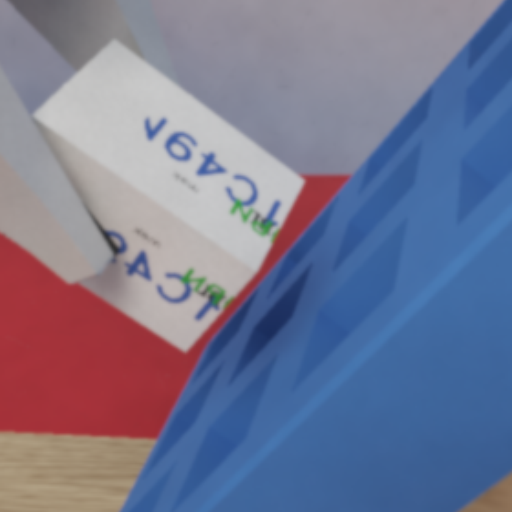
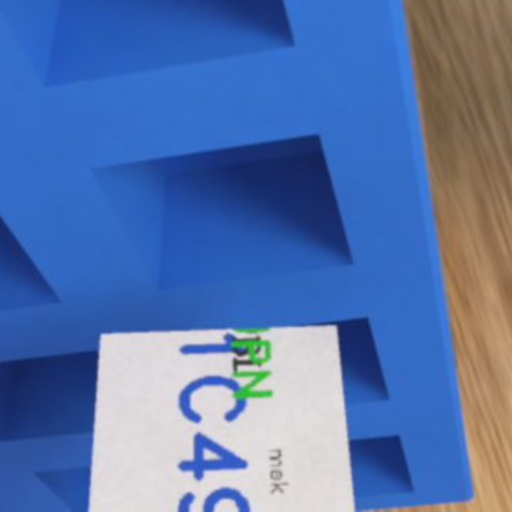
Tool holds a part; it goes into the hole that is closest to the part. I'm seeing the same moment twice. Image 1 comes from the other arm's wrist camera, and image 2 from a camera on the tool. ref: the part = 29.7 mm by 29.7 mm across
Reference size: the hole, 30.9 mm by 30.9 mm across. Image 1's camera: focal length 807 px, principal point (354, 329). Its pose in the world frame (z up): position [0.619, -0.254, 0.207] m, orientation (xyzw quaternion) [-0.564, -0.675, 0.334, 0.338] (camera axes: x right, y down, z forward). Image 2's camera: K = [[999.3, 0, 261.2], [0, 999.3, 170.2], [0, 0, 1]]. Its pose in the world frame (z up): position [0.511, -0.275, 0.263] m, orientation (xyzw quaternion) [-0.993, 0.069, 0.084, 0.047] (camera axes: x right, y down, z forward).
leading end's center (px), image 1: (245, 266)
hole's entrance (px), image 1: (351, 301)
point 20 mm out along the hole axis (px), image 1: (270, 240)
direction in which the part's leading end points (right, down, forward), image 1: [0.79, 0.55, 0.26]
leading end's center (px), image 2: (222, 383)
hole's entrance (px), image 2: (230, 219)
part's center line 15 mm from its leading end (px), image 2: (224, 489)
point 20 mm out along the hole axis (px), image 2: (229, 344)
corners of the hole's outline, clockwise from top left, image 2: (89, 168), (319, 133), (353, 264), (158, 290)
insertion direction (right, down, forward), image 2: [-0.01, -0.78, 0.63]
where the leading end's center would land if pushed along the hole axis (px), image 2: (224, 261)
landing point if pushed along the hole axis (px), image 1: (323, 324)
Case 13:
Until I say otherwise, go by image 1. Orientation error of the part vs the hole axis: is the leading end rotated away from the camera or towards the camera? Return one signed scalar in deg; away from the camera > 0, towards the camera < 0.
1
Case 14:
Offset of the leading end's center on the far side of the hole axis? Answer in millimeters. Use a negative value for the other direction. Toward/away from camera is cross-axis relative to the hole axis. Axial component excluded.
8
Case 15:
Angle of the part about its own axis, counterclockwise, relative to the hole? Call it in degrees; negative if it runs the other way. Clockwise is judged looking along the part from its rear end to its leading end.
-12
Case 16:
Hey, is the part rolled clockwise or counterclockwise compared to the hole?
clockwise
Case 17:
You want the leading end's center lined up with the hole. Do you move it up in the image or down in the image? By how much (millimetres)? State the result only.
up, 7 mm
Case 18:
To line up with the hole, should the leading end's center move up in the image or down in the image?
up
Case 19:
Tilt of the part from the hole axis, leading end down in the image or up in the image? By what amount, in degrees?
up, 2°
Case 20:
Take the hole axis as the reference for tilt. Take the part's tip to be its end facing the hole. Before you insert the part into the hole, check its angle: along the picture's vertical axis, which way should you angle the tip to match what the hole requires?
Down
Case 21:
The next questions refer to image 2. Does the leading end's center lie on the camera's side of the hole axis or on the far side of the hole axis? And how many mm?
far side, 11 mm
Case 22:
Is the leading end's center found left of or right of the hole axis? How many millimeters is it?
left, 1 mm
